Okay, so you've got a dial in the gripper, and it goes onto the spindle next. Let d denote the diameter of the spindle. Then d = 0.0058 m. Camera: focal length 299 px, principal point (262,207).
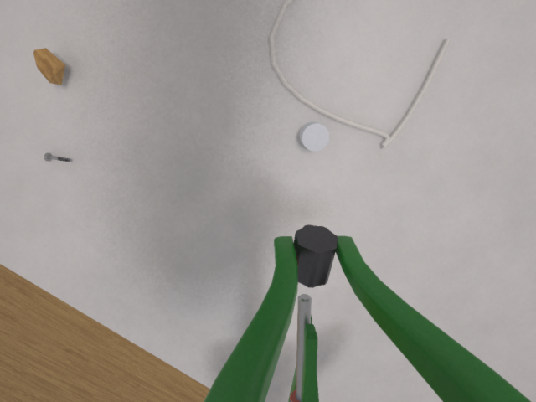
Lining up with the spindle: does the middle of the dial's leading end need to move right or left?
left
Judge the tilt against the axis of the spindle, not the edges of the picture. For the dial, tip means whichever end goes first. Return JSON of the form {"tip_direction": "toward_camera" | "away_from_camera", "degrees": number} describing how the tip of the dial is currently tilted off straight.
{"tip_direction": "away_from_camera", "degrees": 17.9}
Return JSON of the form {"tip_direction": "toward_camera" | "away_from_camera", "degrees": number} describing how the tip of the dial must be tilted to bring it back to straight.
{"tip_direction": "toward_camera", "degrees": 17.9}
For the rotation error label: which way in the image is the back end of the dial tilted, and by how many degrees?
Right, 6.9°
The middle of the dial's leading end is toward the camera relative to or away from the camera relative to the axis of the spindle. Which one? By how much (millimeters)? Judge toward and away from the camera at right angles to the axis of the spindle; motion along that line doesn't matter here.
away, 0.6 mm
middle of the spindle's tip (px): (304,296)
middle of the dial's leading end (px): (309,272)
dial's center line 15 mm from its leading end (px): (315,245)
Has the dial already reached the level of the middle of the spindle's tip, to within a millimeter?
no
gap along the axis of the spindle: 11.0 mm
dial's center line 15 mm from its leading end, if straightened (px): (310,239)
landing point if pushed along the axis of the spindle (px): (308,296)
